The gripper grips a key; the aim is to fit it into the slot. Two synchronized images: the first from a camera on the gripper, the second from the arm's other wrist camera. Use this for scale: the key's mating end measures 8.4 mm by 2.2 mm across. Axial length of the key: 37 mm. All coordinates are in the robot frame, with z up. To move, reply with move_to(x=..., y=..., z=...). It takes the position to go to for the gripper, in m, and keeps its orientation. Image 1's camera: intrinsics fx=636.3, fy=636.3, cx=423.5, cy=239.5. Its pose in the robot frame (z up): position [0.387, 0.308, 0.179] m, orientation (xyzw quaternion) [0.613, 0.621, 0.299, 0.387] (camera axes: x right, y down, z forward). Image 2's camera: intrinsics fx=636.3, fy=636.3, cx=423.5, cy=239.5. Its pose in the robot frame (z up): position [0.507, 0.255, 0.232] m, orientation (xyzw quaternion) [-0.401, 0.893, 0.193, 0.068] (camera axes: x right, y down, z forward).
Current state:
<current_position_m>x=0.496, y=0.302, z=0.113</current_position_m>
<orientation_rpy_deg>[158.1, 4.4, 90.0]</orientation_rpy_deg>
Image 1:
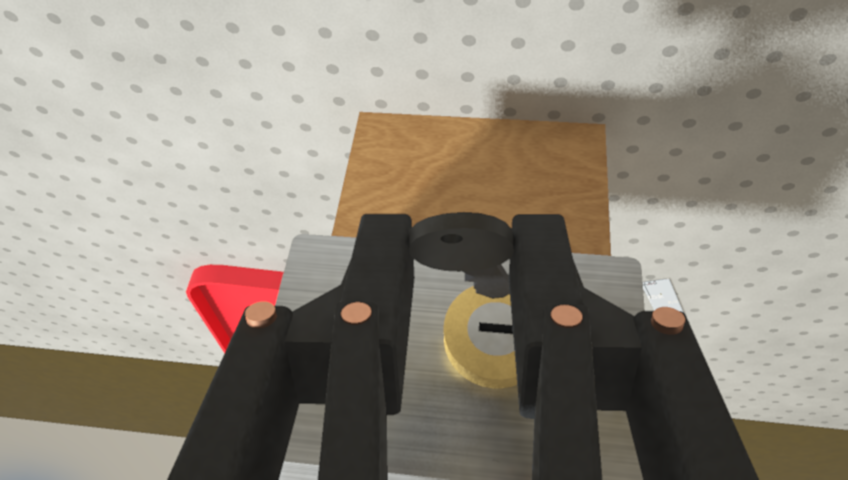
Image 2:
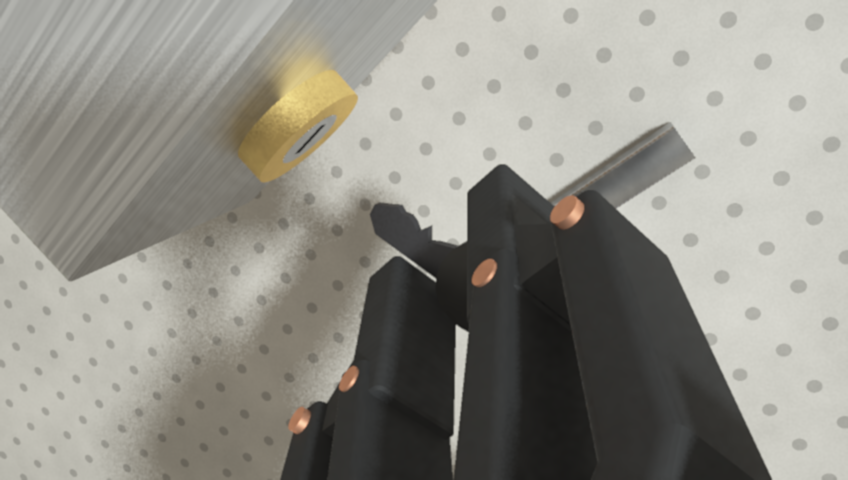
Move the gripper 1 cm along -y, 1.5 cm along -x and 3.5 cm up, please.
move_to(x=0.481, y=0.292, z=0.148)
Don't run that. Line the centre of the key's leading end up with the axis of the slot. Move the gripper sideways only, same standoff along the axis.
move_to(x=0.496, y=0.303, z=0.113)
